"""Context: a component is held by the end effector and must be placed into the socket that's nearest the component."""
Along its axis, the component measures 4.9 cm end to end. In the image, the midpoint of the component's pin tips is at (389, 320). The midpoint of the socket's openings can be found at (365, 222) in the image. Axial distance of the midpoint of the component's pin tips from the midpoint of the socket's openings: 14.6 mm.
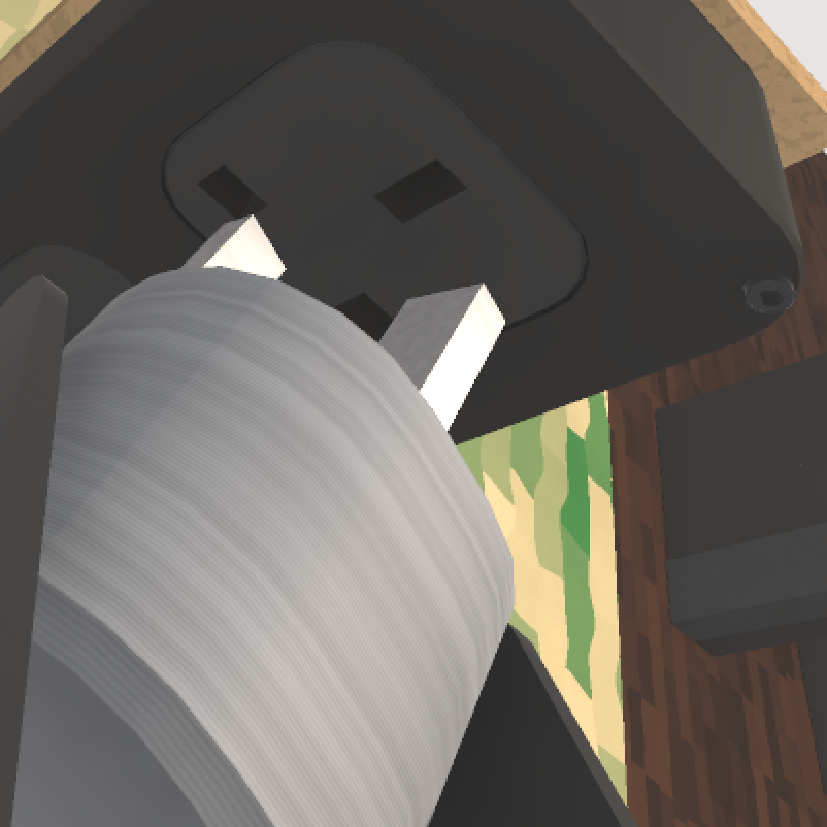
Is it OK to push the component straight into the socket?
No. Tilt the component's rear end 16.2° right and 4.4° away from the camera, pivoting on its tip. Roll it 8.4° counterclockwise, as seen from its rear end. Move the component 4 mm left and 2 mm away from the camera. Then guide it straight in.
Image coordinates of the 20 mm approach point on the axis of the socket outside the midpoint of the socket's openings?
(330, 369)
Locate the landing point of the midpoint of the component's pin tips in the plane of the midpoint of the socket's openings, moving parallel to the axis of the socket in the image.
(409, 216)
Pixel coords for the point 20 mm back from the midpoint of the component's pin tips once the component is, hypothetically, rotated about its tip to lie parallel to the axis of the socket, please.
(354, 510)
